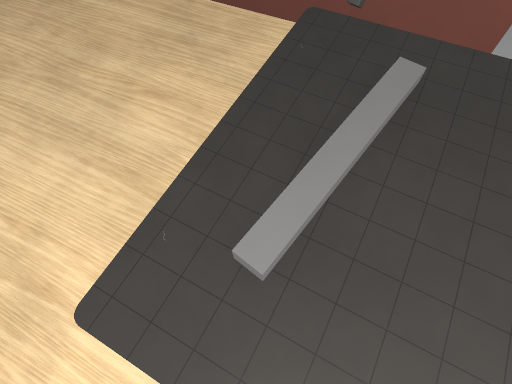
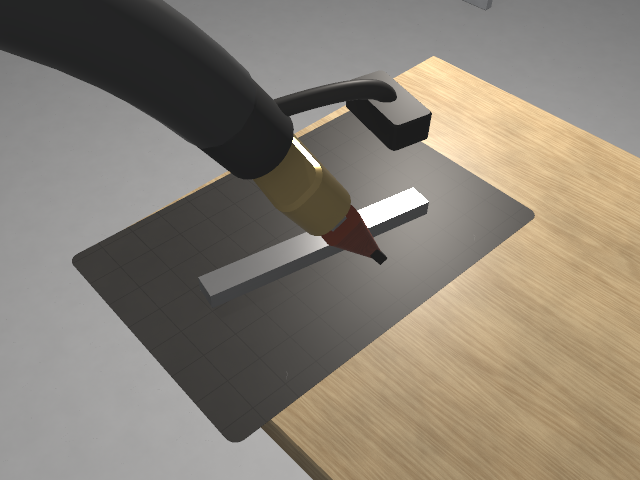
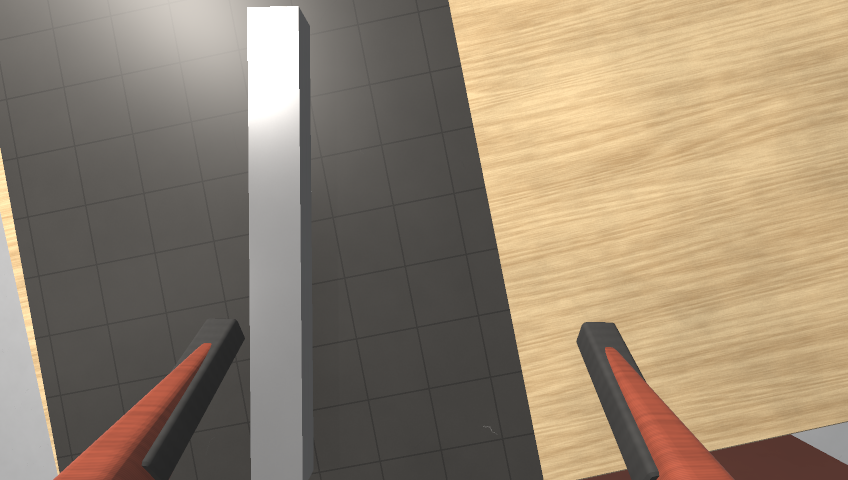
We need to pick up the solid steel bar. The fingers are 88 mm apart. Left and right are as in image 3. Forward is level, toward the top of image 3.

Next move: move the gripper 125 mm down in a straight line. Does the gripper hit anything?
Yes
